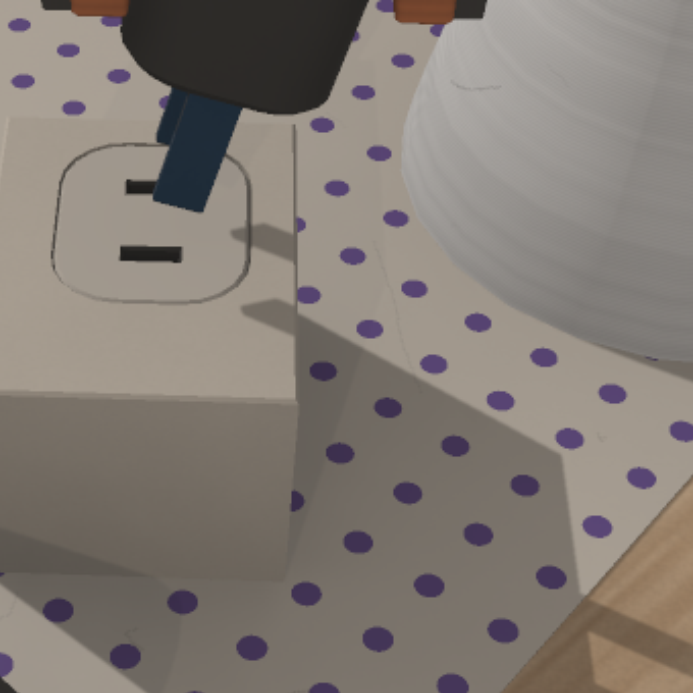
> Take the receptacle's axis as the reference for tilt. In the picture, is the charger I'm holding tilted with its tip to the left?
Yes
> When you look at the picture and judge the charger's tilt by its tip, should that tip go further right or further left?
The tip should go further right.
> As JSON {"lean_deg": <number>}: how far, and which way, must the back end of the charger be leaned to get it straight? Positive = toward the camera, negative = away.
{"lean_deg": 4.8}
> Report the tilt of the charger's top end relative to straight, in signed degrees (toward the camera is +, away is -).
-4.8°
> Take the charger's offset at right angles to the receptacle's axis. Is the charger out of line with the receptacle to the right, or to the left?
right
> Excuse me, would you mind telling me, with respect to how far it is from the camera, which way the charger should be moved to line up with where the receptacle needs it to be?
Farther from the camera
